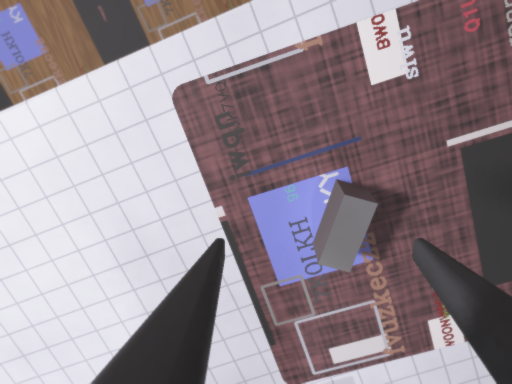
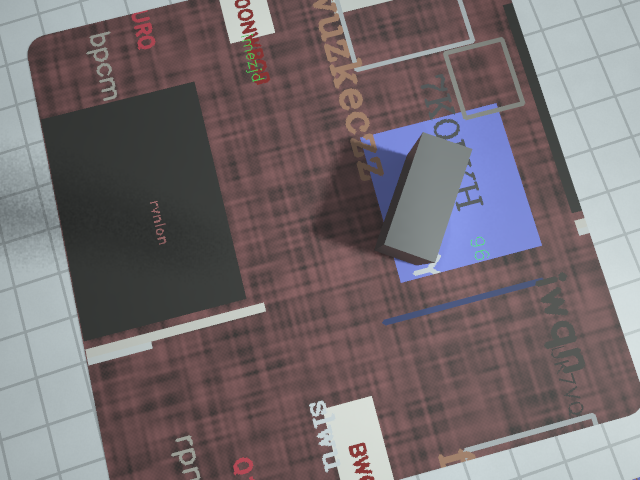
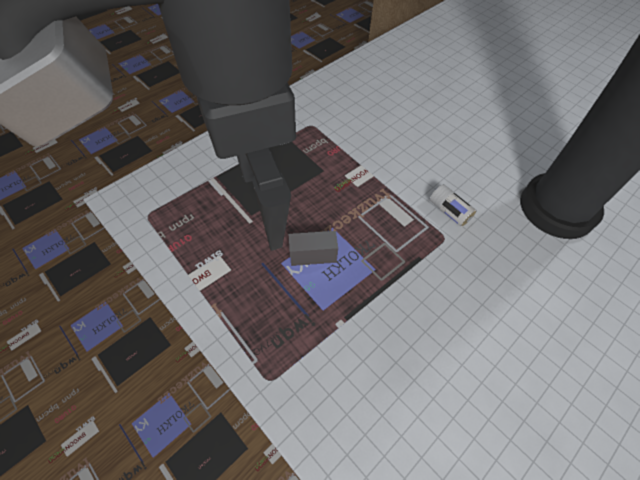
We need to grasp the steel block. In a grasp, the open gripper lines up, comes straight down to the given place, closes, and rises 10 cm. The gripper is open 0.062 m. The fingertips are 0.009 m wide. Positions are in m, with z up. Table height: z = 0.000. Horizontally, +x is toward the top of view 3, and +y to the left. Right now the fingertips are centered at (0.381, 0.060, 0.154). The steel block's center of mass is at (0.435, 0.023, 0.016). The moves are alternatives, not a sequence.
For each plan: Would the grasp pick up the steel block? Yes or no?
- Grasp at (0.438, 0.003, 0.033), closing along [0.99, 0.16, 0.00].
No
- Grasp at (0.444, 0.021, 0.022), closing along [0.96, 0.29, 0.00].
Yes
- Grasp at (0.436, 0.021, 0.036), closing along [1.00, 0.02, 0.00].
No
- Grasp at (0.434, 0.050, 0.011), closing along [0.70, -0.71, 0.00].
No
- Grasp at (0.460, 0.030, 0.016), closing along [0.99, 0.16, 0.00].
No
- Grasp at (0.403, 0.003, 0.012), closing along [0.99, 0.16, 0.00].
No
